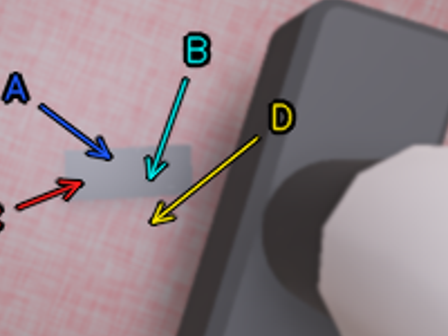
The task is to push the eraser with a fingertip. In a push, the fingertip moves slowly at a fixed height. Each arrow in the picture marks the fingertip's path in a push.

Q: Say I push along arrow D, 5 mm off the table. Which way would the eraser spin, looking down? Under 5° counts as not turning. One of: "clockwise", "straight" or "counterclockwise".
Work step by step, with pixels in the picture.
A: The push goes from [257, 138] to [153, 222].
In the picture, it goes mostly left.
The center of mass is at [127, 172].
The push's line passes below the center of mass.
Pushing left, below the center of mass, turns it clockwise.
Answer: clockwise
